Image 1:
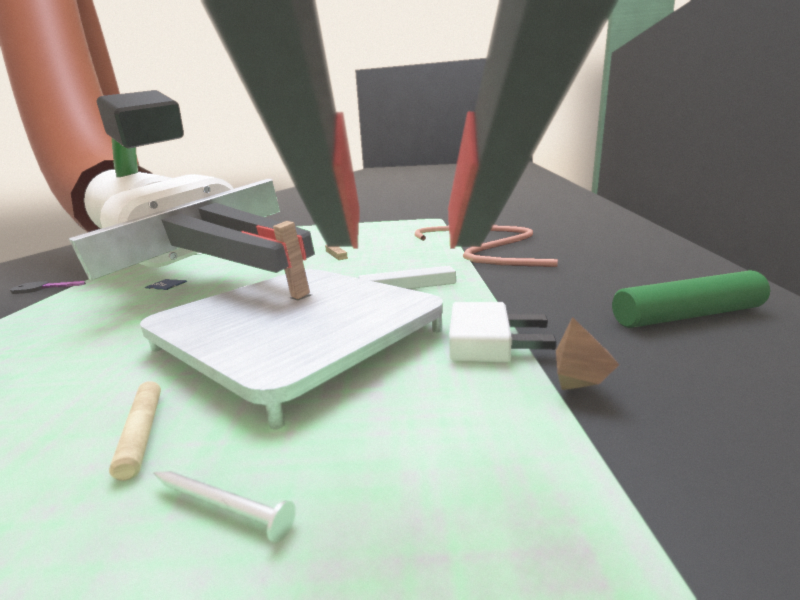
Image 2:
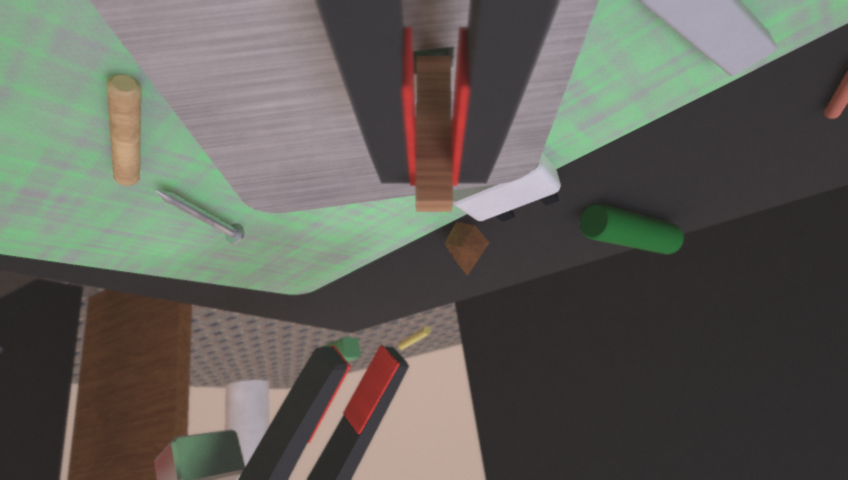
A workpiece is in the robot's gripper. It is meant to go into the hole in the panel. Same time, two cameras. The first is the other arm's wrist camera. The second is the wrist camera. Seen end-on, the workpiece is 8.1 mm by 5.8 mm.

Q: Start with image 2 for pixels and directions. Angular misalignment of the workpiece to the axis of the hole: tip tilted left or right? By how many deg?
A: right, 9°
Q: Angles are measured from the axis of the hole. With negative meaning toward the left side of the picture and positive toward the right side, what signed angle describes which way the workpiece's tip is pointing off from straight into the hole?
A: +9°
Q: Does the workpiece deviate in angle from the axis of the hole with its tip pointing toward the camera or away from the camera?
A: toward
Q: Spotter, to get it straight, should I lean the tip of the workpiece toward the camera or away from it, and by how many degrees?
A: Away from the camera, 2°
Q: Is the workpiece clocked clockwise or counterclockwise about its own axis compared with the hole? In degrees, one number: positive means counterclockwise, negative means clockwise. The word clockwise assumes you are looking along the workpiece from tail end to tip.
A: 0
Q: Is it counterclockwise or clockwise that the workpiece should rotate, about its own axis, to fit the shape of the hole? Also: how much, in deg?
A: 0°
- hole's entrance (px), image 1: (301, 296)
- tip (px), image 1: (300, 294)
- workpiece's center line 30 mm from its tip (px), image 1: (287, 240)
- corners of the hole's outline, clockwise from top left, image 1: (289, 297), (304, 292), (312, 294), (297, 300)
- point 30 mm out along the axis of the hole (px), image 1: (293, 239)
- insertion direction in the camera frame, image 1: [0.05, 0.94, 0.35]
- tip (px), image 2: (433, 63)
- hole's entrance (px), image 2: (433, 60)
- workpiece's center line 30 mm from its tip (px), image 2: (433, 173)
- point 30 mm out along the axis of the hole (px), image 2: (453, 164)
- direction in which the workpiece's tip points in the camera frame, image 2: [0.00, -0.95, 0.32]
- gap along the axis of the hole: 1 mm
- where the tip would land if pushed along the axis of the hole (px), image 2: (433, 60)
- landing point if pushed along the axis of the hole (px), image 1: (301, 296)
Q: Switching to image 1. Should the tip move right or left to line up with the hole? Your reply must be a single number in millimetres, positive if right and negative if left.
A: 0
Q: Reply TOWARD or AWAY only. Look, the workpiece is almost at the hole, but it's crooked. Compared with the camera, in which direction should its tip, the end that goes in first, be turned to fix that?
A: TOWARD
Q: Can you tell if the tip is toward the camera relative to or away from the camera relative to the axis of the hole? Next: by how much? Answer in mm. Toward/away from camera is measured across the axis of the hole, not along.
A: 0 mm
